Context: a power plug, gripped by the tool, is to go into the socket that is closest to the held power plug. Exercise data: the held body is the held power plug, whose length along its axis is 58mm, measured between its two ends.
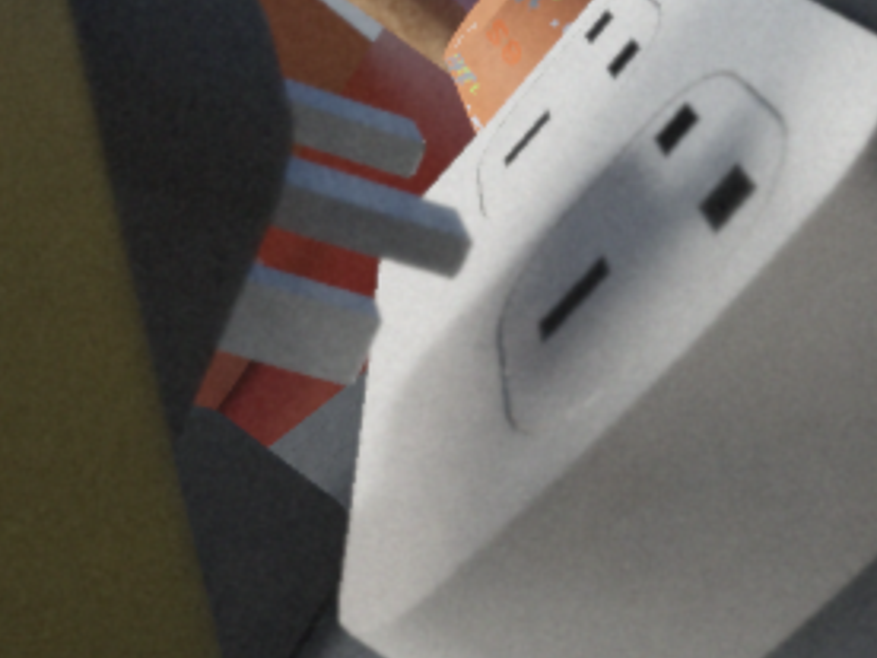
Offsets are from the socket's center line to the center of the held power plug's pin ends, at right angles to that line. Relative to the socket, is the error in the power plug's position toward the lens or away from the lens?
Away from the lens
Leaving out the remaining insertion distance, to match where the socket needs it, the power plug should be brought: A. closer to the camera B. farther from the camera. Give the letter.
A
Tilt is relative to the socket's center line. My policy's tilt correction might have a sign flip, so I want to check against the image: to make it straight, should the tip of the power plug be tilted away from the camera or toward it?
The tip should be tilted toward the camera.
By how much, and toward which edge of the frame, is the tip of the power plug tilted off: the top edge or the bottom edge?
20° toward the top edge
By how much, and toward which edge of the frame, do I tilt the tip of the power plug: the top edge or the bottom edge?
20° toward the bottom edge
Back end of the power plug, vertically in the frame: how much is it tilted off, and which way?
20°, down
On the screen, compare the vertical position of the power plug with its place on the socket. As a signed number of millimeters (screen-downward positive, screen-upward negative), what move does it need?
-16.4 mm
